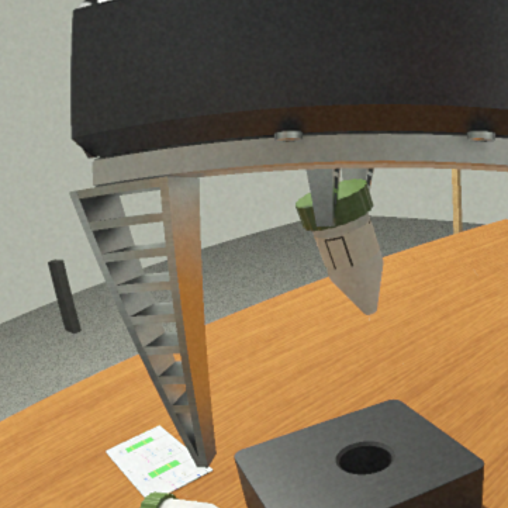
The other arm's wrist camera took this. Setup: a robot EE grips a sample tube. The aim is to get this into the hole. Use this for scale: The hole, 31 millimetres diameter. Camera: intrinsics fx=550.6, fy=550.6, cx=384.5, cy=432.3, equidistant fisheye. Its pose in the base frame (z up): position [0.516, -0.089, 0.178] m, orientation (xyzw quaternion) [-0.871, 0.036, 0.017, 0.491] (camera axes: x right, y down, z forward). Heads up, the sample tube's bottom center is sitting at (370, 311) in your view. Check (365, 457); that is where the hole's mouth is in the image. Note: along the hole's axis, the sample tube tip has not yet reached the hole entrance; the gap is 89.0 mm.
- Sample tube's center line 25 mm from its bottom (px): (356, 268)
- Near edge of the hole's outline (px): (366, 472)
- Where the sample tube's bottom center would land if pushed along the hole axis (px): (382, 459)

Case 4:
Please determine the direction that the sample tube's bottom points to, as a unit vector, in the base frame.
[0.21, 0.16, -0.96]

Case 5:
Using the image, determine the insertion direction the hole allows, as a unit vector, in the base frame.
[0.00, 0.00, -1.00]

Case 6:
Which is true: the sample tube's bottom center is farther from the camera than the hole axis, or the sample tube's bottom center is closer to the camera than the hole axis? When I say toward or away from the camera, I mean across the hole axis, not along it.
Closer

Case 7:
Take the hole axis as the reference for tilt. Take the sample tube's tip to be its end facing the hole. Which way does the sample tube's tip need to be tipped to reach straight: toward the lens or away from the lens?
Toward the lens, by 9°.

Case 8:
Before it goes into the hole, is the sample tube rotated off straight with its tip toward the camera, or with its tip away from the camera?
It's rotated with its tip away from the camera.

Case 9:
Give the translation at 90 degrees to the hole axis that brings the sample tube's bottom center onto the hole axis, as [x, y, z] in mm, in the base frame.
[-9.9, 3.3, 0.0]

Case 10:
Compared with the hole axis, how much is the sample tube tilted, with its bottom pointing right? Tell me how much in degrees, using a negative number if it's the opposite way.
12

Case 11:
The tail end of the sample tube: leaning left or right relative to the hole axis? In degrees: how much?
12° left
